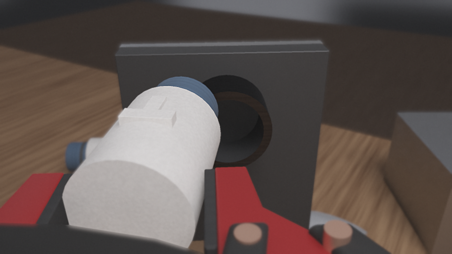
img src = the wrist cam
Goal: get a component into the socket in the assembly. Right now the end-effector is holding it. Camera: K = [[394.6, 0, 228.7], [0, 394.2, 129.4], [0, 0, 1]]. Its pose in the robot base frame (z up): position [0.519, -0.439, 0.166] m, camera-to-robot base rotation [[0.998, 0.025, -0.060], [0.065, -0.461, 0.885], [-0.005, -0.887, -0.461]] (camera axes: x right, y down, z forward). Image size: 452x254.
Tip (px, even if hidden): [184, 108]
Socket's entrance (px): [228, 132]
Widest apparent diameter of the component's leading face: 66 px
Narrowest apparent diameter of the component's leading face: 58 px
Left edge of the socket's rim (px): [193, 132]
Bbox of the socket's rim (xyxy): [193, 100, 263, 162]
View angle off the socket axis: 28 degrees
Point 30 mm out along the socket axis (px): [233, 180]
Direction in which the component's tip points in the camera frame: [0.12, -0.47, 0.88]
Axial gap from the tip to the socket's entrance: 8.7 mm
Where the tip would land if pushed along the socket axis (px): [185, 97]
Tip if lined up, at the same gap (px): [229, 144]
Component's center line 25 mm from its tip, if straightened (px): [179, 146]
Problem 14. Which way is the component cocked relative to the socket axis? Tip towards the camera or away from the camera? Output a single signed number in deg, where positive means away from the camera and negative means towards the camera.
-1
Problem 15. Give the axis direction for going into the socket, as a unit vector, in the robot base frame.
[-0.12, 0.99, 0.00]
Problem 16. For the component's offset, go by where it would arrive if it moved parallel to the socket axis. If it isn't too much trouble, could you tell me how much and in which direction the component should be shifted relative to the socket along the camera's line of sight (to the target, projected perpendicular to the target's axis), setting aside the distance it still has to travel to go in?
13.6 mm away from the camera
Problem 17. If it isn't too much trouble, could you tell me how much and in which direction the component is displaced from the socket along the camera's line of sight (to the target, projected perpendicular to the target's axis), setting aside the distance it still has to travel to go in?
13.6 mm toward the camera
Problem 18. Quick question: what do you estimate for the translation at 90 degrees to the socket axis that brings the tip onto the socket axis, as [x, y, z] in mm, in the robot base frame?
[14.4, 1.7, -13.9]
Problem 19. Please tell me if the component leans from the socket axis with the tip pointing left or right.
Right
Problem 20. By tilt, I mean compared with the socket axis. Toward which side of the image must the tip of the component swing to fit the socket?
Left
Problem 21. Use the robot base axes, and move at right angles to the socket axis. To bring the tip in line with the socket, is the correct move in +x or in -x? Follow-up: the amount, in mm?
14.4 mm +x
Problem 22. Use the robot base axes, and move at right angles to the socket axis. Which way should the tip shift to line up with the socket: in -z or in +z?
-z
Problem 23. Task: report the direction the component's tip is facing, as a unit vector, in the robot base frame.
[0.05, 1.00, 0.01]
